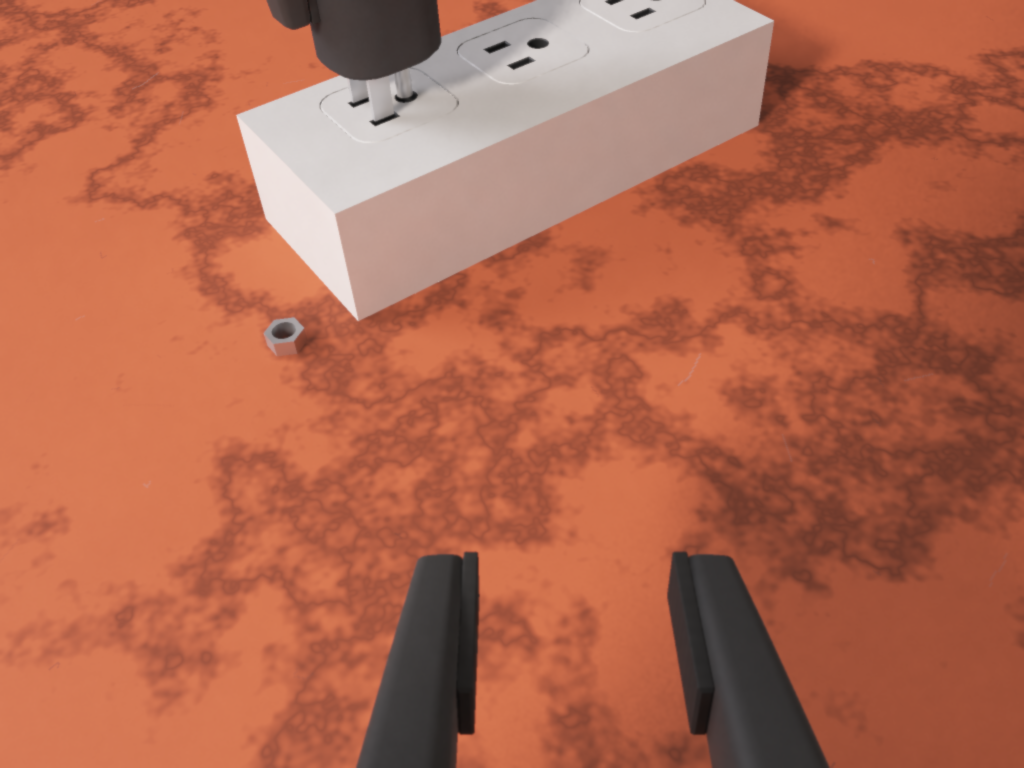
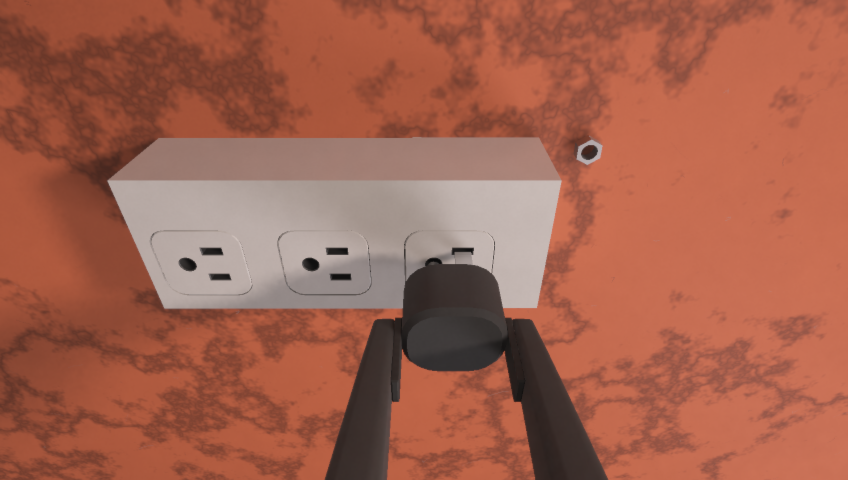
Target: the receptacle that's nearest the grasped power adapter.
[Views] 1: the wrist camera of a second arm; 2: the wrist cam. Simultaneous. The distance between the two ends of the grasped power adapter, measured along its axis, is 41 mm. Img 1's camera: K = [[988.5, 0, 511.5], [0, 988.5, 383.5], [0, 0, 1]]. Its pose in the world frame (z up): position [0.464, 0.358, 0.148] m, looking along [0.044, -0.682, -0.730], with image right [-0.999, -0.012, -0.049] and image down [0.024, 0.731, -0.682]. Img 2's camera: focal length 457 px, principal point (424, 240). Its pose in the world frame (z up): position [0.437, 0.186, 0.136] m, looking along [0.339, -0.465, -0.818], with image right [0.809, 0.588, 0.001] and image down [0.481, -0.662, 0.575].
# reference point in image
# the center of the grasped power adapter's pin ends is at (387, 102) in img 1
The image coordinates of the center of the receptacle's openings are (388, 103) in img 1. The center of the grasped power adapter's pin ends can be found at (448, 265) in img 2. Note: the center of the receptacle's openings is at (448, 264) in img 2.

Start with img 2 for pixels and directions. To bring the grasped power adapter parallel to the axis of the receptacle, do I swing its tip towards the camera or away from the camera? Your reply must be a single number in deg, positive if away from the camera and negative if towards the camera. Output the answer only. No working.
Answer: 0
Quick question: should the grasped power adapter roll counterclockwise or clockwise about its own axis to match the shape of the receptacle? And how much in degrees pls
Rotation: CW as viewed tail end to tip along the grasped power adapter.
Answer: 0 degrees
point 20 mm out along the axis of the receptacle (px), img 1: (378, 39)
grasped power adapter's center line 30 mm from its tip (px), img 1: (372, 2)
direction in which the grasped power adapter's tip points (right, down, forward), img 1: [0.05, 0.68, 0.73]
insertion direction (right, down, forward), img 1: [0.05, 0.68, 0.73]
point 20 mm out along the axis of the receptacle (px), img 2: (451, 299)
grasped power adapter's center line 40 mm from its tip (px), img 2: (454, 343)
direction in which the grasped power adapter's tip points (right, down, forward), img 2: [0.00, -0.58, 0.82]
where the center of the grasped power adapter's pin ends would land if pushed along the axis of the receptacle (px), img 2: (448, 265)
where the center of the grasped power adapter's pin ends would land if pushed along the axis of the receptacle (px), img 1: (387, 102)
